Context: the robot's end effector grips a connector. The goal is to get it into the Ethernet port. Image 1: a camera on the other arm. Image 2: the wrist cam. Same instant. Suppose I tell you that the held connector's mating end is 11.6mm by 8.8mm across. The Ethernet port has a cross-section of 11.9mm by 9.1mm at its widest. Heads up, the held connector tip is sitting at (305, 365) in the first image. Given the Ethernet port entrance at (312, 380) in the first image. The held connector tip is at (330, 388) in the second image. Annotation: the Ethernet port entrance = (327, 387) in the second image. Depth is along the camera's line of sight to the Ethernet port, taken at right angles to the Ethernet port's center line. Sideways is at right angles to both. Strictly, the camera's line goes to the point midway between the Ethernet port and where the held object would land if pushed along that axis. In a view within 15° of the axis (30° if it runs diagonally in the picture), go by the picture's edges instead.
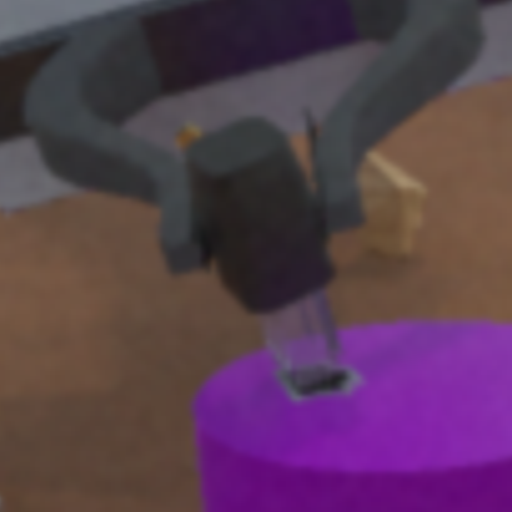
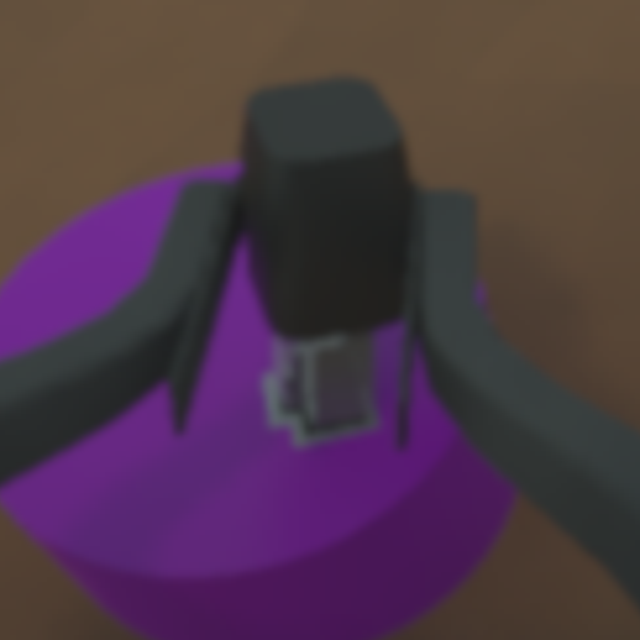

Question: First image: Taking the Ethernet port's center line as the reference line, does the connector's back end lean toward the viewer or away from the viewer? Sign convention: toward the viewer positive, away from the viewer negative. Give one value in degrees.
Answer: 13
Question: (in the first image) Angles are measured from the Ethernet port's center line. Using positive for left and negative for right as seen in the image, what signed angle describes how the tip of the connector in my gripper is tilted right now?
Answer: -11°
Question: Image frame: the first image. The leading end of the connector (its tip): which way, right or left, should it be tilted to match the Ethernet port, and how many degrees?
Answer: Left, 11°
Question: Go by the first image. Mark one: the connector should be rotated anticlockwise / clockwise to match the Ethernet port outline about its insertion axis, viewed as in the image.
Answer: clockwise
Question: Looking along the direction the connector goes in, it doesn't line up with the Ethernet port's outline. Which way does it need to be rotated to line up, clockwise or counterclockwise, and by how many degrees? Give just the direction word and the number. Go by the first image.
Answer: clockwise 9
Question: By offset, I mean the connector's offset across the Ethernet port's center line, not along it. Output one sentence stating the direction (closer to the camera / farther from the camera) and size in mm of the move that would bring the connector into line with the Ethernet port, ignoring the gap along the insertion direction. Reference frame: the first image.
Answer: Move it 1 mm closer to the camera.
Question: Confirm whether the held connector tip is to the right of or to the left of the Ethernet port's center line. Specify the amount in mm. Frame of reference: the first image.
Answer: Left, 1 mm
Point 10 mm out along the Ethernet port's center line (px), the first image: (307, 316)
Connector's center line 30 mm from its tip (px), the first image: (251, 193)
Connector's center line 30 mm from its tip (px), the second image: (324, 181)
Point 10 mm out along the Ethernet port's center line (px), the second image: (305, 342)
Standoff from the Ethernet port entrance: 2 mm
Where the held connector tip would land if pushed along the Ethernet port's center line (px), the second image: (334, 396)
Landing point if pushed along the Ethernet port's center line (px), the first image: (306, 378)
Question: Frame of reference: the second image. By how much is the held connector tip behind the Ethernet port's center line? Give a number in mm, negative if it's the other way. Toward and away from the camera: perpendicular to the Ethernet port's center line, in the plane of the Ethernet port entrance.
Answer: -2
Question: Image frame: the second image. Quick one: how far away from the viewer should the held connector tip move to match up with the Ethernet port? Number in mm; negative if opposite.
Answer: 2
